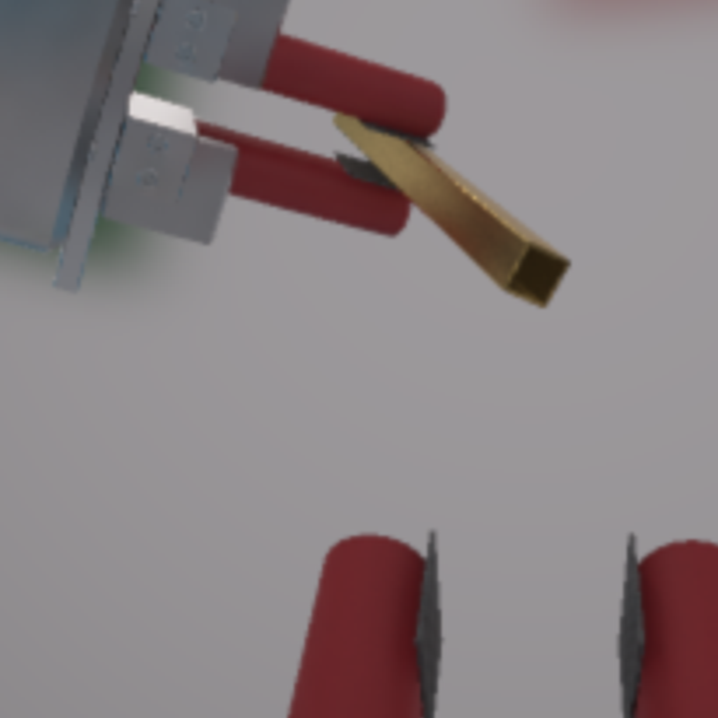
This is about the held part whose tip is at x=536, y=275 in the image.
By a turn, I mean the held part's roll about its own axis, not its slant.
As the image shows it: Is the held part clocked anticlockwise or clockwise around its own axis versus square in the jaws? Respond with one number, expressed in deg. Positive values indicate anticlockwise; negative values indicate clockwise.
-10
